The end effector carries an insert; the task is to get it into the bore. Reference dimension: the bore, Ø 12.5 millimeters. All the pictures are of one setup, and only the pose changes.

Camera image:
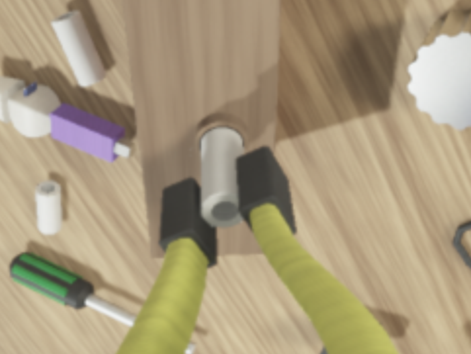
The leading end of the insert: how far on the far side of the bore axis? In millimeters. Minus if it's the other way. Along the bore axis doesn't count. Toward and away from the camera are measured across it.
0.0
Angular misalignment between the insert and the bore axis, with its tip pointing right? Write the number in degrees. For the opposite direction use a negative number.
0.0
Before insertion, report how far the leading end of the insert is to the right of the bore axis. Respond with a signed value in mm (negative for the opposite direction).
0.0

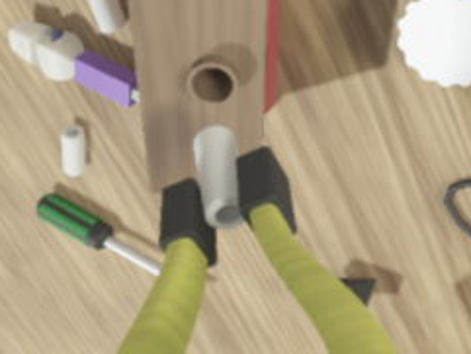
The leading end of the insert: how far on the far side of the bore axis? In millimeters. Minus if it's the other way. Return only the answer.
4.1
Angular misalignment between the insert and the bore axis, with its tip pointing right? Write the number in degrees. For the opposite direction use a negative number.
-11.4
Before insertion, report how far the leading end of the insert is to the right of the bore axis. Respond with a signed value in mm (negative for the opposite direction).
2.7

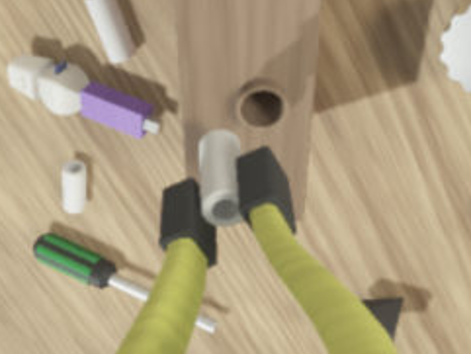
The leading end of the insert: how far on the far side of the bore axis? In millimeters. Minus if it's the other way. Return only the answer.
4.6
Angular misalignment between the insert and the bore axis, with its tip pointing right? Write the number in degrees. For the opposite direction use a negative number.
-1.5
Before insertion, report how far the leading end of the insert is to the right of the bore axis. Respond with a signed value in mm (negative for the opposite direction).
-12.8
